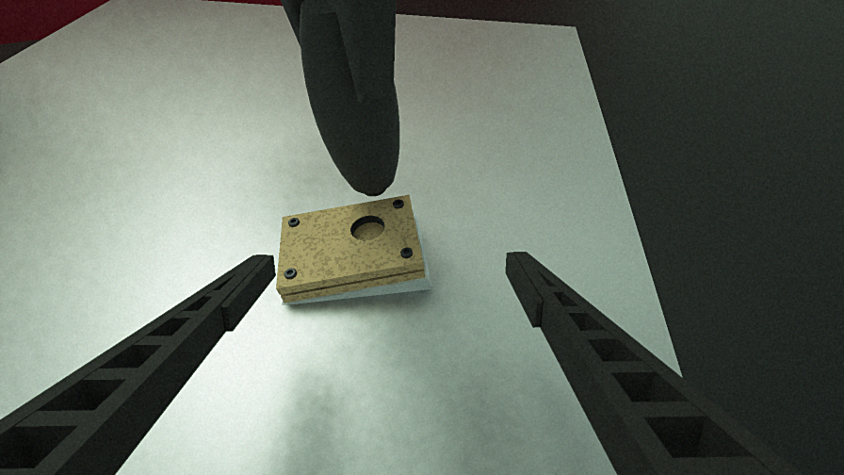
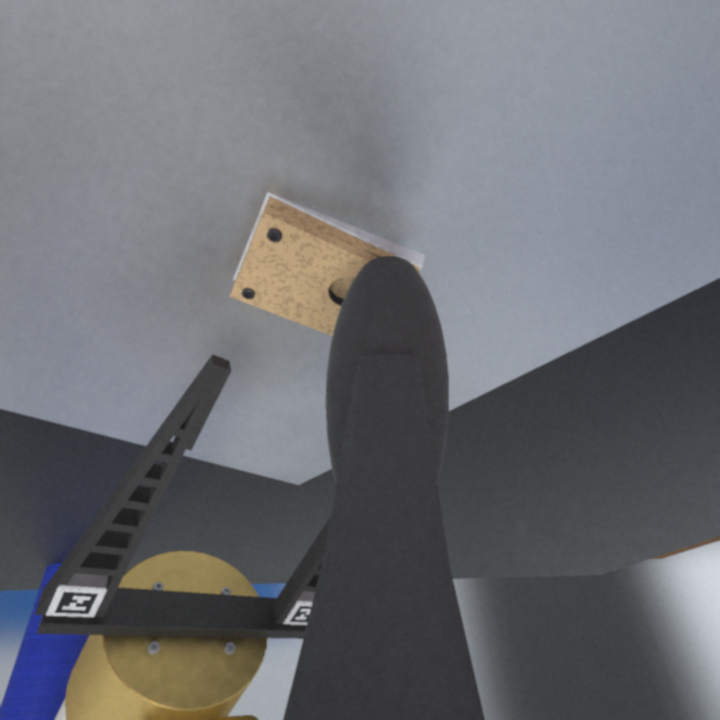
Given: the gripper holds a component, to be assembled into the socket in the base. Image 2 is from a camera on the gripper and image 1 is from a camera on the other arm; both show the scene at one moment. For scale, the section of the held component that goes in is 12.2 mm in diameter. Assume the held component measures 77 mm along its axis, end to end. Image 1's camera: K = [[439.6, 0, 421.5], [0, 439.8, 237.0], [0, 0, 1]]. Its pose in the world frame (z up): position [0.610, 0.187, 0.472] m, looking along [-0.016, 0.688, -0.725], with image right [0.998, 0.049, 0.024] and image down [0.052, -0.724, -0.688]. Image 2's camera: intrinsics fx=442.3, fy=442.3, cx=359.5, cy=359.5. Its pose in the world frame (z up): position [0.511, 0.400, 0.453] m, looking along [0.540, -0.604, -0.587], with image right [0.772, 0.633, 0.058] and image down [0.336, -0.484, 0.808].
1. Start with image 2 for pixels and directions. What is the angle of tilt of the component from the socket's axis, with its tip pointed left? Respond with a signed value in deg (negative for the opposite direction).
0.0
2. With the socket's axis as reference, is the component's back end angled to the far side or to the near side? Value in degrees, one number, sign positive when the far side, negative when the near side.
0.0
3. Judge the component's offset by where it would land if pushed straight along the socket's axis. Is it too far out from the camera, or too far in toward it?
Too far in toward the camera, 14.8 mm.
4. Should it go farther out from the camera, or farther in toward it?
Farther out from the camera, 14.8 mm.
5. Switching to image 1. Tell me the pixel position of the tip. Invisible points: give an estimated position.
(374, 188)
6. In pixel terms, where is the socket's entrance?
(367, 227)
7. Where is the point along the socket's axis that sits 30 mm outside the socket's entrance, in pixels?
(352, 170)
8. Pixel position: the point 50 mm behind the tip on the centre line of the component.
(349, 81)
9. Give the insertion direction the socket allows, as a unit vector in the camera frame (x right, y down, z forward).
[0.10, 0.67, 0.73]
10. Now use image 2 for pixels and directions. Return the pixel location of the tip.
(388, 269)
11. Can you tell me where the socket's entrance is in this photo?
(348, 293)
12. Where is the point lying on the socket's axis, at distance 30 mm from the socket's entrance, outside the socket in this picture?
(341, 358)
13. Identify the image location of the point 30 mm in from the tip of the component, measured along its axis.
(387, 339)
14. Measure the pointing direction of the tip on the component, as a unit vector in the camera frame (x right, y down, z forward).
[0.05, -0.77, 0.63]
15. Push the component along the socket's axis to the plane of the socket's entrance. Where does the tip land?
(388, 261)
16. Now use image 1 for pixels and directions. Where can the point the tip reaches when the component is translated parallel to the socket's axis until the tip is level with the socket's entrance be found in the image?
(376, 195)
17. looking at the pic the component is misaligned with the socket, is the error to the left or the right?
to the right
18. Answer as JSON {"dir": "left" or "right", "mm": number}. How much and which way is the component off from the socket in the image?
{"dir": "right", "mm": 6.9}
